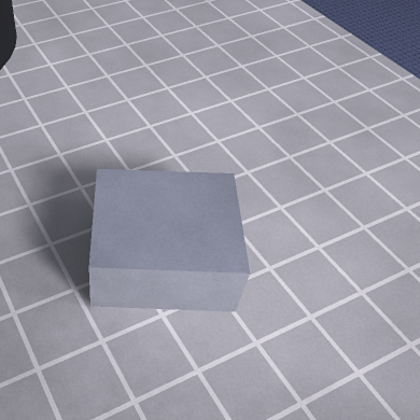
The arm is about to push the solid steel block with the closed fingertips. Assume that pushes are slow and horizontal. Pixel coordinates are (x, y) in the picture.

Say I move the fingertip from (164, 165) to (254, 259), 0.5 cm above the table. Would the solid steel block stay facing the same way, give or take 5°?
No
